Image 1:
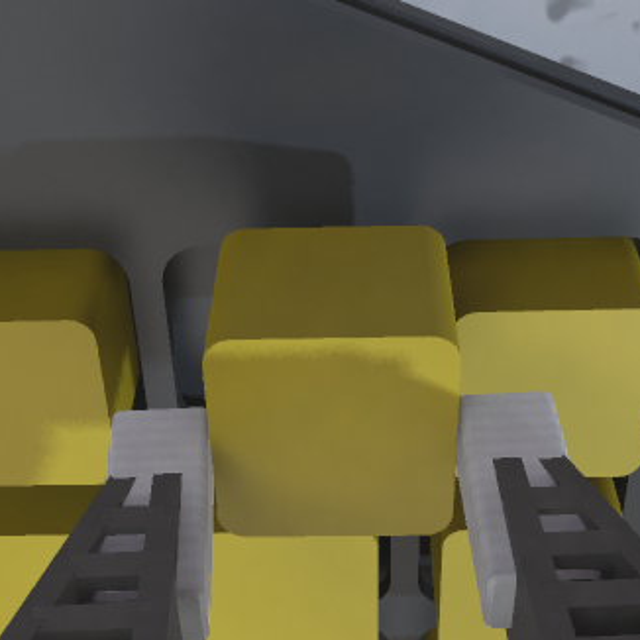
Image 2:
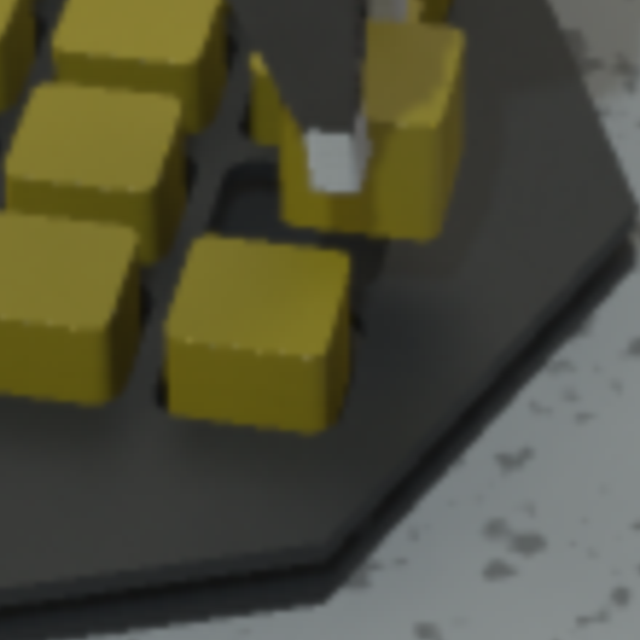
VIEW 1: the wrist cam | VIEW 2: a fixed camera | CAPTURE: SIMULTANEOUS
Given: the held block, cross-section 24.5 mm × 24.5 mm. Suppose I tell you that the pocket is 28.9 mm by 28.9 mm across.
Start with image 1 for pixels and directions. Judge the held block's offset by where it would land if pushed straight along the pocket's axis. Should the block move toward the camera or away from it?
away

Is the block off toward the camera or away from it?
toward

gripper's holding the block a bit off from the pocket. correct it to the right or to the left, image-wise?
to the left

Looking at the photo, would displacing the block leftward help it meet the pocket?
Yes
